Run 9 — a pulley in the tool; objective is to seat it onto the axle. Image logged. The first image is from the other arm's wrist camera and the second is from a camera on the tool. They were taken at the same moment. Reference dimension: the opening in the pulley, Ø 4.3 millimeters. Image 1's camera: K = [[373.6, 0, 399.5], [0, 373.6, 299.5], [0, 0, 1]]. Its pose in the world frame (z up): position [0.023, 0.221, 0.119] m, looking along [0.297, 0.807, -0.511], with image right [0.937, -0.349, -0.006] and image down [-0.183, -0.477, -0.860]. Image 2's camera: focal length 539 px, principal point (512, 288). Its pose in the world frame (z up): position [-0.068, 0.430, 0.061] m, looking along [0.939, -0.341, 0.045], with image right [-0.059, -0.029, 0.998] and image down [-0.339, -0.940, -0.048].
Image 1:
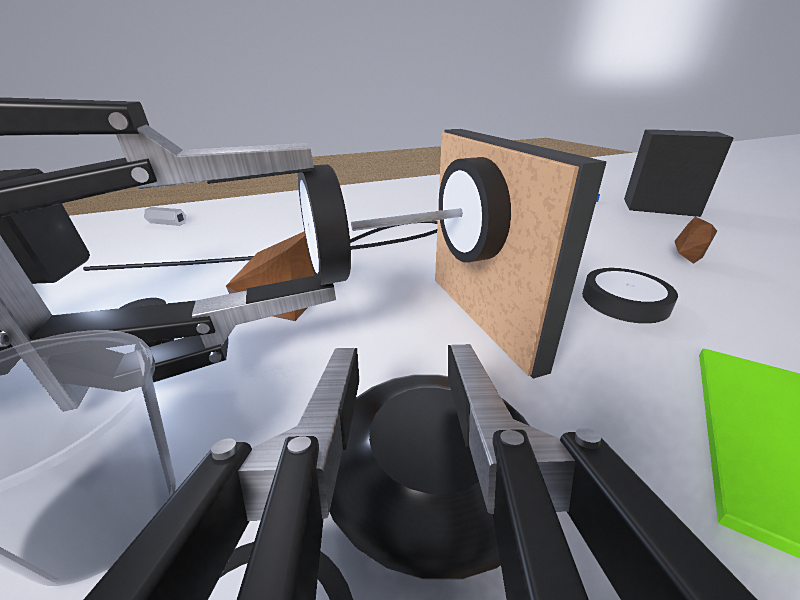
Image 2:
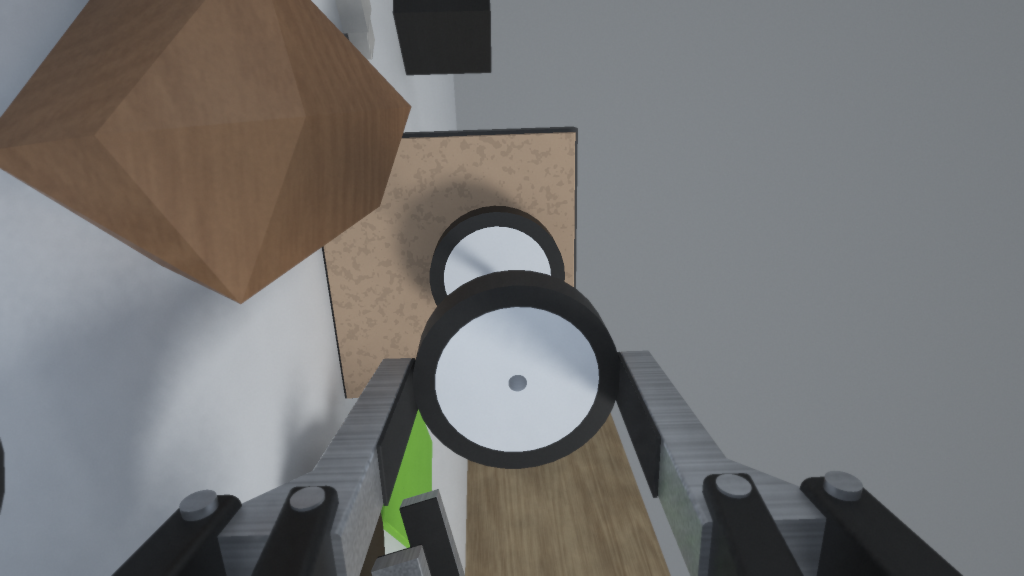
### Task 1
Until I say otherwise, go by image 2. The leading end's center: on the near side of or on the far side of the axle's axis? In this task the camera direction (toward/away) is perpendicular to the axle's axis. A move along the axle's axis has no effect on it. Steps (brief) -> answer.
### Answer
Image 2: leading end at (514, 359), axle at (504, 343)
Image 1: leading end at (337, 224), axle at (352, 226)
Let g be the gap along the axis, d the offset away from image 2's camera, and s the offset to the right in image 2
s ≈ 2.0 mm
In image 2 it looks 4.0 mm out along the axis: 0.44 g + 0.9 d - 0.01 s = 4.0
In image 1 it looks 6.0 mm out along the axis: 0.98 g - 0.2 d - 0.06 s = 6.0
Solving: g = 6.5 mm, d = 1.3 mm
So: Far side
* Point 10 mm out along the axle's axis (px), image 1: (328, 229)
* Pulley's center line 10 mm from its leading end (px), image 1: (312, 227)
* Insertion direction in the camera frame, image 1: [0.94, -0.18, 0.30]
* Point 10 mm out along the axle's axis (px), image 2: (506, 362)
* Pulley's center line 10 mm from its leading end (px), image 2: (517, 379)
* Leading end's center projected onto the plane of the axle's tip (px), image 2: (512, 347)
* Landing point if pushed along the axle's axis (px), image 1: (352, 222)
